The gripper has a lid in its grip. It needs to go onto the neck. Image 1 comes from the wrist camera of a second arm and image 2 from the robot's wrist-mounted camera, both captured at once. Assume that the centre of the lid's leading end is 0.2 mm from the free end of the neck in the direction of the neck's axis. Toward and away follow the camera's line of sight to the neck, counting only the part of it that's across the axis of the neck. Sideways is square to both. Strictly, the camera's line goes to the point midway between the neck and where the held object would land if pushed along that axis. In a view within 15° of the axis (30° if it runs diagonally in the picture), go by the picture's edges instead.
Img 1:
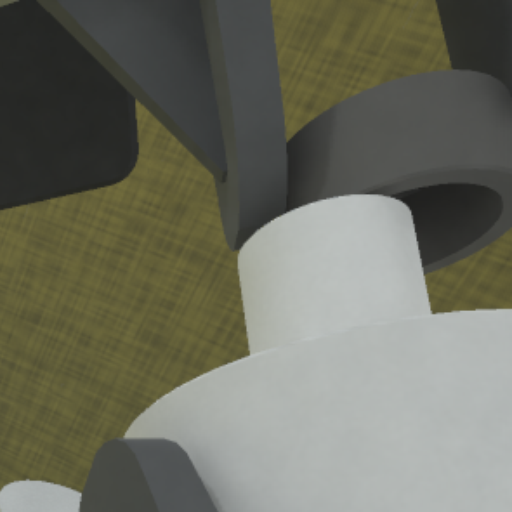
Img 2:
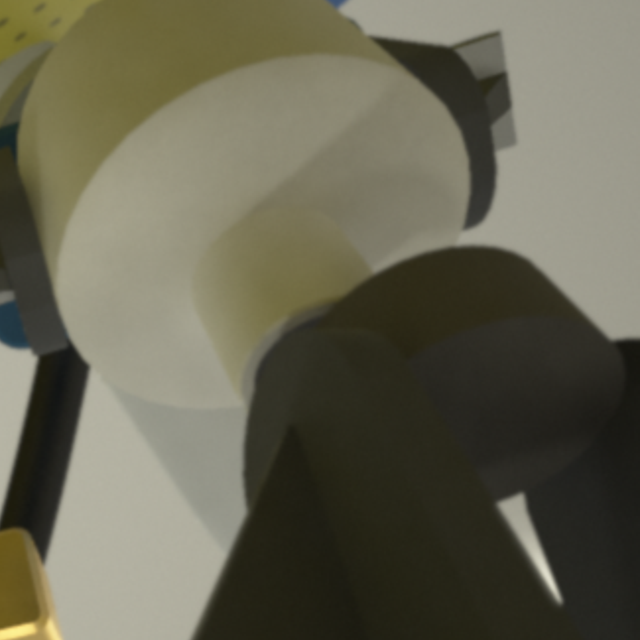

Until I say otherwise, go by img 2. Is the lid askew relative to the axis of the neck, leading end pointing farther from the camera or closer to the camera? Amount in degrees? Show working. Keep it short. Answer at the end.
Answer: If it were straight, the lid would be seen about 46° from end-on
It's seen about 46° from end-on
Its back end leans 46 - 46 = 0°
Answer: 0°

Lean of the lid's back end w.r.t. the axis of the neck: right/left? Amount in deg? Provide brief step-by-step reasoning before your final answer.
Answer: Leading end at [419, 349]
10 mm back along its center line: [470, 416]
If it were straight, that would be at [469, 416]
The difference has a component of 0.0 px right
At about 13.04 px/mm, that's 0.0 / 13.04 = 0.0 mm
Its back end leans asin(0.0 / 10) = 0° that way
Answer: 0°
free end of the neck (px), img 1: [320, 240]
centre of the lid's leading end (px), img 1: [400, 236]
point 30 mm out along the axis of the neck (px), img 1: [283, 18]
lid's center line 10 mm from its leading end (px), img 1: [384, 158]
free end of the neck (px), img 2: [326, 369]
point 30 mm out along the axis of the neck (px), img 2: [476, 613]
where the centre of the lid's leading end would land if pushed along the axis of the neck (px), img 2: [418, 348]
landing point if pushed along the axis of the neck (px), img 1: [400, 237]
